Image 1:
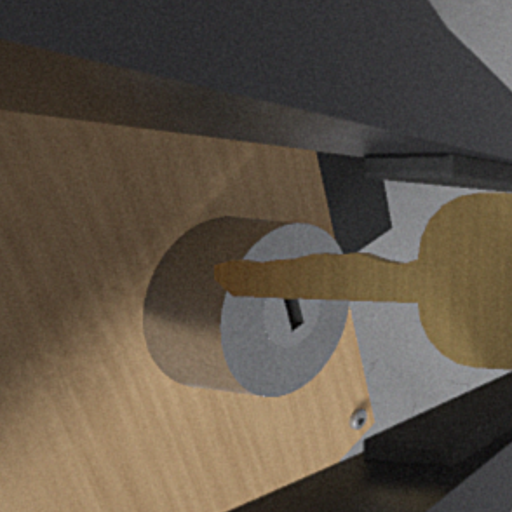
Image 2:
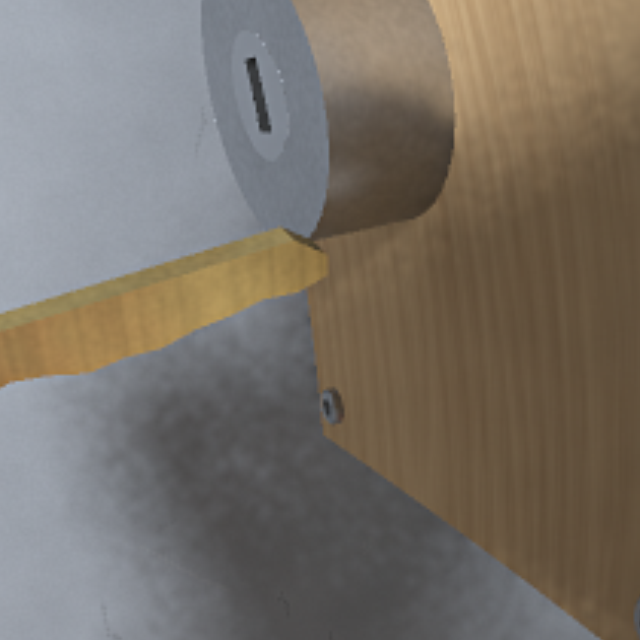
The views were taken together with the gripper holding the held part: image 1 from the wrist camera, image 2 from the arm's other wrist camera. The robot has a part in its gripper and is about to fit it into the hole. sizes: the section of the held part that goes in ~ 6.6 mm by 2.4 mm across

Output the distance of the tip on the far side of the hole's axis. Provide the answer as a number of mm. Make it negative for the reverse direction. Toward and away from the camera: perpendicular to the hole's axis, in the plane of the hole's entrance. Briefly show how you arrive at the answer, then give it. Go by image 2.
Image 2: tip at (320, 257), hole at (258, 95)
Image 1: tip at (221, 271), hole at (293, 309)
Let g be the gap along the axis, d the offset away from image 2's camera, and s the offset downward in image 2
s ≈ 15.0 mm
In image 2 it looks -2.7 mm out along the axis: 0.93 g + 0.37 d - 0.03 s = -2.7
In image 1 it looks -4.0 mm across the axis (down is positive): -0.65 d - 0.76 s = -4.0
Solving: g = 2.1 mm, d = -11.4 mm
Final answer: -11.4

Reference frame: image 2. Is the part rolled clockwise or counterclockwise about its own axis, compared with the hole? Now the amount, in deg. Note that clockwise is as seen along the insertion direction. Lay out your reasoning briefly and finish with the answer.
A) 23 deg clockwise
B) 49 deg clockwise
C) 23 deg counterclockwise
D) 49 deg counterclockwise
Across its tip, its midline runs from (320, 247) to (321, 267)
Matched to the hole, that would run from (318, 246) to (323, 269)
So it's rolled about 23° clockwise
Final answer: A

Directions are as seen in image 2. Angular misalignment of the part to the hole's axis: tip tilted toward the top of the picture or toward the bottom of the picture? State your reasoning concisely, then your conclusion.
Tip at (320, 257)
20 mm back along its center line: (102, 326)
If it were straight, that would be at (98, 308)
The difference has a component of 19.2 px toward the bottom of the picture
At about 12.47 px/mm, that's 19.2 / 12.47 = 1.5 mm
Its back end leans asin(1.5 / 20) = 4° that way, so its tip points toward the top of the picture
Final answer: up
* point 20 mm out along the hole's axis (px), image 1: (403, 322)
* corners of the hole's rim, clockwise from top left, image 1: (281, 294), (294, 285), (304, 322), (291, 332)
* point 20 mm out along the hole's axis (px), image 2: (61, 135)
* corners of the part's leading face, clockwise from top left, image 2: (313, 241), (327, 254), (327, 275), (314, 261)
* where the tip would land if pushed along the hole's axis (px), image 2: (343, 252)
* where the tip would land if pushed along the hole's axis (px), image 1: (207, 270)

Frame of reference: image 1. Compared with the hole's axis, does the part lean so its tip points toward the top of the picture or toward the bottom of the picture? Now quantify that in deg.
4 deg down

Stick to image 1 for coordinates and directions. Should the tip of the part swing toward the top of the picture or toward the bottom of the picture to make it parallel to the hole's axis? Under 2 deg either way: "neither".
up
